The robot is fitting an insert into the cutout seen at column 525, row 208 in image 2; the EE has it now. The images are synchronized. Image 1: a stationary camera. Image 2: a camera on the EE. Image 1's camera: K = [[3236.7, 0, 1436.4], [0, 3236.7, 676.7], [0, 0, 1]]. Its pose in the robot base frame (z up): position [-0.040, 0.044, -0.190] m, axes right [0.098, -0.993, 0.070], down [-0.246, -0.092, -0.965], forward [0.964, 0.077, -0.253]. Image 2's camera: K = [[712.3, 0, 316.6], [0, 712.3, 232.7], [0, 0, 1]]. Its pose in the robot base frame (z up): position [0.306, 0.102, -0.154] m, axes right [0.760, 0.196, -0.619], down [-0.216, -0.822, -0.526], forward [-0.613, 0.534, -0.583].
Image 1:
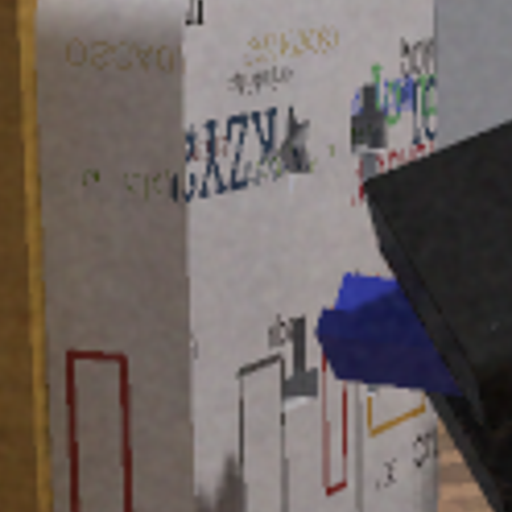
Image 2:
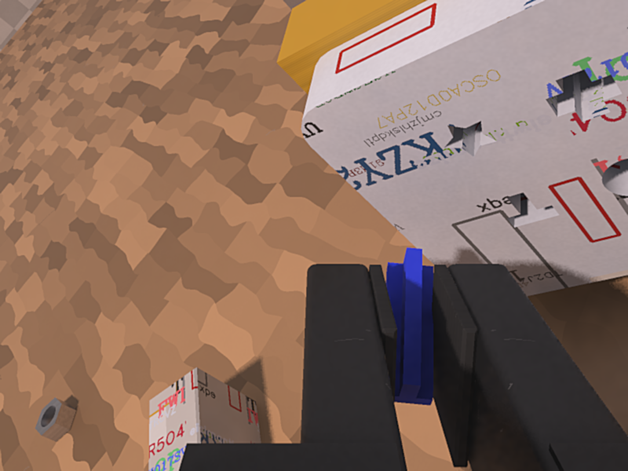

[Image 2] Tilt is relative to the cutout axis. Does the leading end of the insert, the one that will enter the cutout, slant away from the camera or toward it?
toward
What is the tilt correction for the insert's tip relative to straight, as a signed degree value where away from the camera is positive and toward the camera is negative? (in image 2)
+2°
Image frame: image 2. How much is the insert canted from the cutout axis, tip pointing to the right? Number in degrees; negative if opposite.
-4
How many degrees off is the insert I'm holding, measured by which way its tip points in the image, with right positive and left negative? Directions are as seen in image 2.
-4°
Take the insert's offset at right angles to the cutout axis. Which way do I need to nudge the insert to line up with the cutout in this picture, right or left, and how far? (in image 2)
Right, 19.2 mm
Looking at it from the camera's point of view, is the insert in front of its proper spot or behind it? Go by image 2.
behind
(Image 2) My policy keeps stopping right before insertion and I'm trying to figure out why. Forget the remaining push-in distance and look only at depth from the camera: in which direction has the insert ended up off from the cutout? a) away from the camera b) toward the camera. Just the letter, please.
a
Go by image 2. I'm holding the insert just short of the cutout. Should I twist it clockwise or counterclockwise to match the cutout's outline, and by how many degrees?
Counterclockwise, 40 degrees.
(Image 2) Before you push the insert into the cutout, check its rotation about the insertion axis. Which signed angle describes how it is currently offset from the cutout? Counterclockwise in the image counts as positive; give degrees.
-40°
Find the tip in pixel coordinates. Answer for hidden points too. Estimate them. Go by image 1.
(336, 318)
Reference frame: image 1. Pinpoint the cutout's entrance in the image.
(299, 361)
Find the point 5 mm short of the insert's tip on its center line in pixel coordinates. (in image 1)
(391, 325)
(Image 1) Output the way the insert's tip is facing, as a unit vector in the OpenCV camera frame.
[-0.99, -0.13, -0.02]
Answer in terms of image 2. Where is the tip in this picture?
(411, 260)
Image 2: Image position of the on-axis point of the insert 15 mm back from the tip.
(409, 337)
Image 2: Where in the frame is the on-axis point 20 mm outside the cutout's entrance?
(525, 307)
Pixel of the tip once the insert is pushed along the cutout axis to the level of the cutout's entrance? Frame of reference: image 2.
(416, 211)
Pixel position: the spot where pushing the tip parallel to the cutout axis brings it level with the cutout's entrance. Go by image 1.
(220, 309)
